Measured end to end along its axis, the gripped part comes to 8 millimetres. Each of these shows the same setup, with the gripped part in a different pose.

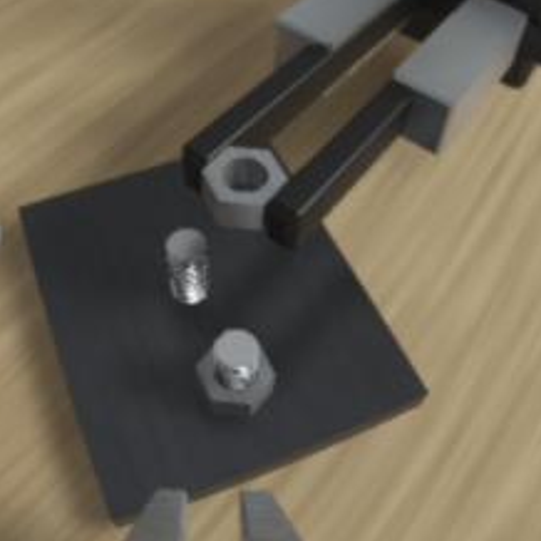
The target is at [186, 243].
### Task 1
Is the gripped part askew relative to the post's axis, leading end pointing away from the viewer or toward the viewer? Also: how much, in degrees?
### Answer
0.0°

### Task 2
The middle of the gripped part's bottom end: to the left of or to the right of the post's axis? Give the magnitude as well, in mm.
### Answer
Right, 13.3 mm
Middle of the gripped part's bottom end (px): [243, 200]

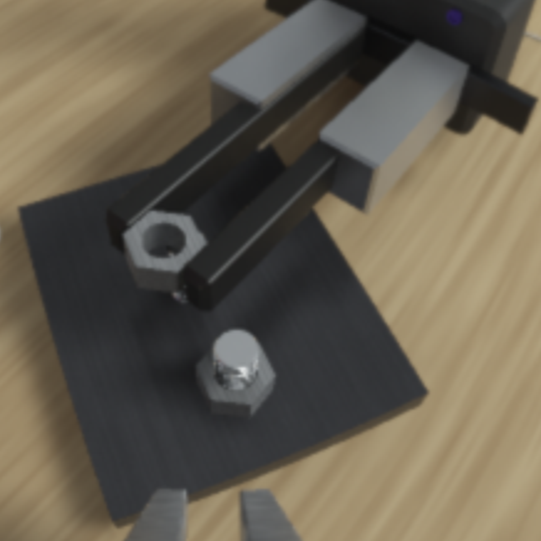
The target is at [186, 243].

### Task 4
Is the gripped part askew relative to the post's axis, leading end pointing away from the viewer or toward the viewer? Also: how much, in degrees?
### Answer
Toward, 1.0°

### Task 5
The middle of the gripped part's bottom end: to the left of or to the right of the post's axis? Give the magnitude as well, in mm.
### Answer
Left, 5.7 mm
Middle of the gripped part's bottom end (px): [164, 262]

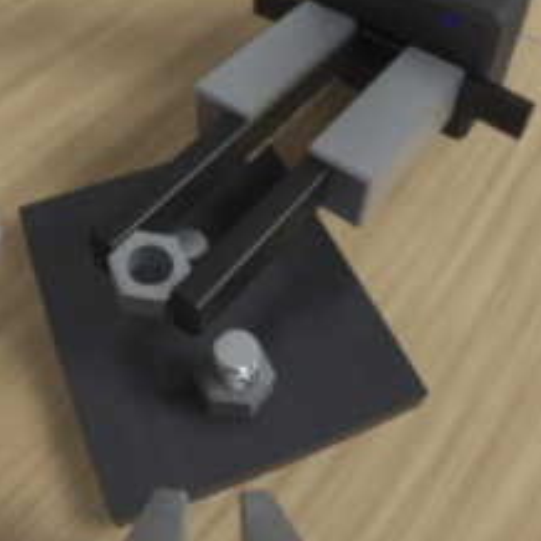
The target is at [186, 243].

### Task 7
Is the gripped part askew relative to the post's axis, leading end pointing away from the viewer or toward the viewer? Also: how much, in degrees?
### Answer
Away, 5.6°

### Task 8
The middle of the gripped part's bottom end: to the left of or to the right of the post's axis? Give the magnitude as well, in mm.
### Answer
Left, 9.7 mm
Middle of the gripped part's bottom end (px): [149, 283]

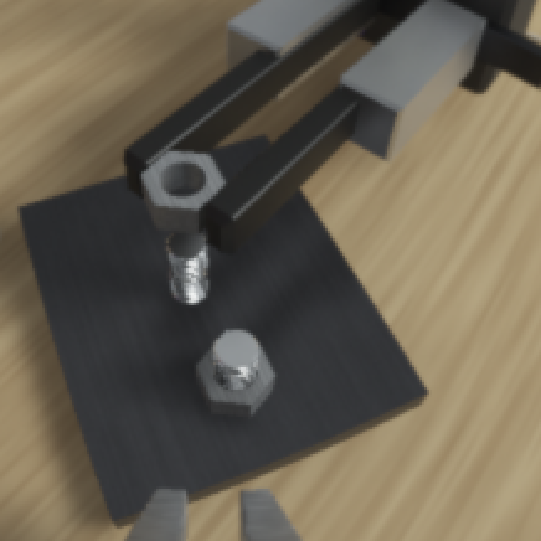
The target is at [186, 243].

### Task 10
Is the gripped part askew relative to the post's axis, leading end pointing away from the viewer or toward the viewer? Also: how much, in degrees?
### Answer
0.0°

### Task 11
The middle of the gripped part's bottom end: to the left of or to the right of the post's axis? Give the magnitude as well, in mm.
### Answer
0.0 mm
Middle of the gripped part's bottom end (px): [184, 204]
